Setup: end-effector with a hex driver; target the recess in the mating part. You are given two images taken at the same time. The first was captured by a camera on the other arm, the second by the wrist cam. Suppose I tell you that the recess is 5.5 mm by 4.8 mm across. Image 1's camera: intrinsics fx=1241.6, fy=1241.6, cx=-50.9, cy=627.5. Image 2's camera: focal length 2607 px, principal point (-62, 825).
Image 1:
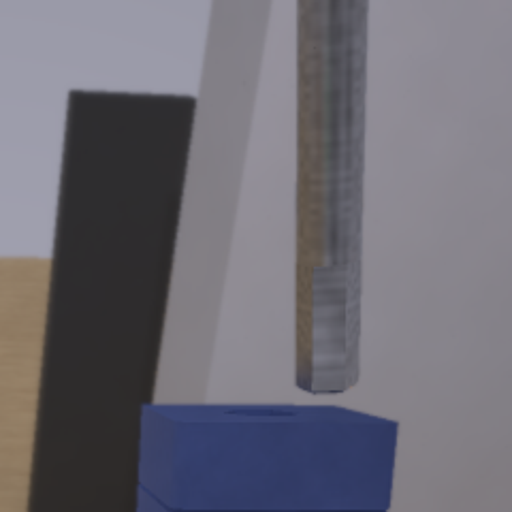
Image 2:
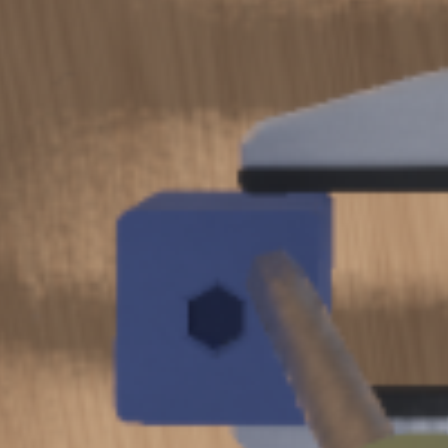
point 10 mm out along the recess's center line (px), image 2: (204, 333)
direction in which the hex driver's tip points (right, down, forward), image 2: [0.00, -0.42, 0.91]
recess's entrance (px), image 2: (215, 319)
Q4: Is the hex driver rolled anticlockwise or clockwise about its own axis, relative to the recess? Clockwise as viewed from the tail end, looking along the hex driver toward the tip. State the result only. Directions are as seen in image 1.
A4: clockwise
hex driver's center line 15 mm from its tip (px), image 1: (329, 191)
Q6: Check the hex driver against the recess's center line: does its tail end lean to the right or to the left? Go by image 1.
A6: left
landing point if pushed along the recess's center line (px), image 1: (324, 418)
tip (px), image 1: (326, 386)
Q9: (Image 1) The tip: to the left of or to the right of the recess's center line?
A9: right
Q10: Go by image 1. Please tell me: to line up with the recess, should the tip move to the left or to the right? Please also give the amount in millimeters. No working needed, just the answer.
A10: 5.0 mm left
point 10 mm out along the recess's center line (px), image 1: (270, 290)
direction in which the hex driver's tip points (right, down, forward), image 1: [0.12, 0.89, 0.44]
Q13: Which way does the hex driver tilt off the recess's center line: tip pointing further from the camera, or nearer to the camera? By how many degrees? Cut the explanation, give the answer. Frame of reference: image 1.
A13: 13 degrees further
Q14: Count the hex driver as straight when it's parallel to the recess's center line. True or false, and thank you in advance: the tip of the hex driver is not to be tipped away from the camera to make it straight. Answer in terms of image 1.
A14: True
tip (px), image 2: (273, 276)
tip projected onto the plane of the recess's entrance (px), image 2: (275, 273)
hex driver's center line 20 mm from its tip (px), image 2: (304, 338)
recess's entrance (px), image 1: (261, 412)
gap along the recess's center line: 2.5 mm
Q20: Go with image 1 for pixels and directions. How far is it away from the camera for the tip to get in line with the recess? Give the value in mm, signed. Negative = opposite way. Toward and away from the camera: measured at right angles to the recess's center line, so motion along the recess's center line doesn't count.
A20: 3.6
